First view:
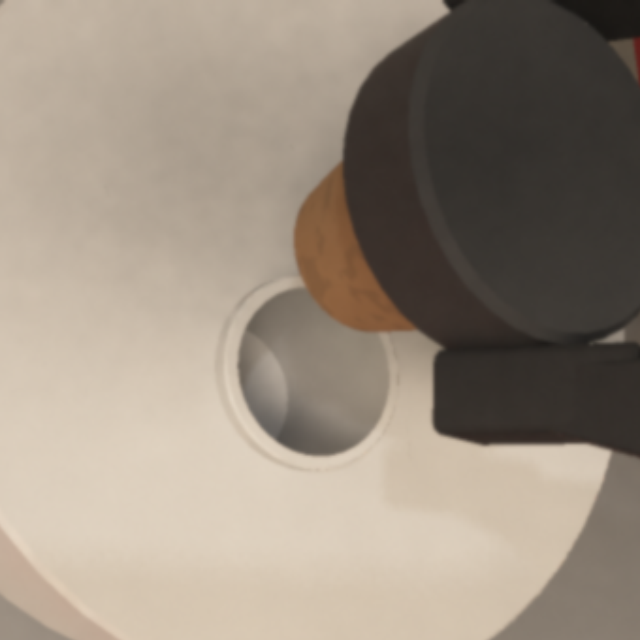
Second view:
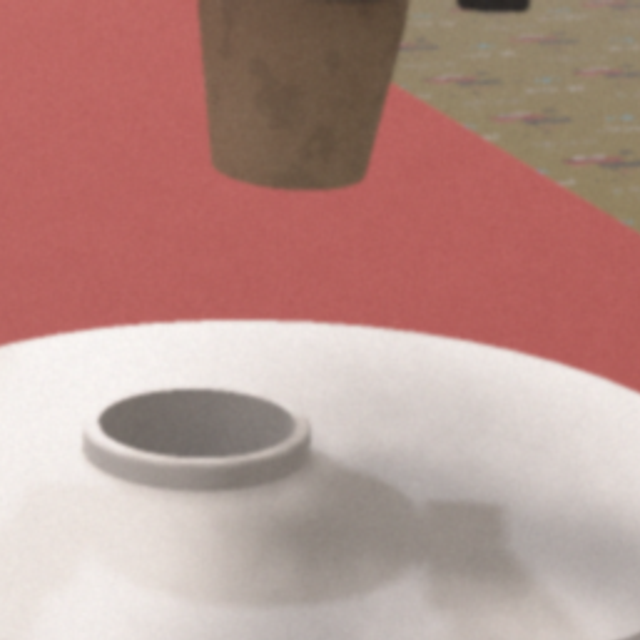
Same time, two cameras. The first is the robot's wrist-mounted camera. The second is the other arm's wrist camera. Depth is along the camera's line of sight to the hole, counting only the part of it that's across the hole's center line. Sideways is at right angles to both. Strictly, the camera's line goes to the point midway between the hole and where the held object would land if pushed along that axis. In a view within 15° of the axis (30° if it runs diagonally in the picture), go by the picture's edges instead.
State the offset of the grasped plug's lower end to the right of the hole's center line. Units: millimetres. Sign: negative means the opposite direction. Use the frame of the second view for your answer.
+11
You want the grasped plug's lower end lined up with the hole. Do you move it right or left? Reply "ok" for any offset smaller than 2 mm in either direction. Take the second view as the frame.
left
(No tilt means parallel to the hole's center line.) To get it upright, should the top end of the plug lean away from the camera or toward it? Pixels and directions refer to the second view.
away
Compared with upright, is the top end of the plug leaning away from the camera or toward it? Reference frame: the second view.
toward
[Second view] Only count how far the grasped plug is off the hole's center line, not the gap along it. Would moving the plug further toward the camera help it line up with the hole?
Yes
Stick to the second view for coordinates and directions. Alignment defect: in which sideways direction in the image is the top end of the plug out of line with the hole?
Right
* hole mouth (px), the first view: [317, 372]
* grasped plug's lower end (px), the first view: [363, 254]
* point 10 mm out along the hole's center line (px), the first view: [350, 364]
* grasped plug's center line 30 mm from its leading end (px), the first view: [519, 185]
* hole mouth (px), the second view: [196, 422]
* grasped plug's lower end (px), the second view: [288, 166]
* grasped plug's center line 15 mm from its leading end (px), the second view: [299, 39]
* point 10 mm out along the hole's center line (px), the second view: [198, 344]
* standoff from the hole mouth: 30 mm
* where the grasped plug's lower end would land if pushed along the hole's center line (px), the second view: [279, 400]
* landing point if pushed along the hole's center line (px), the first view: [259, 294]
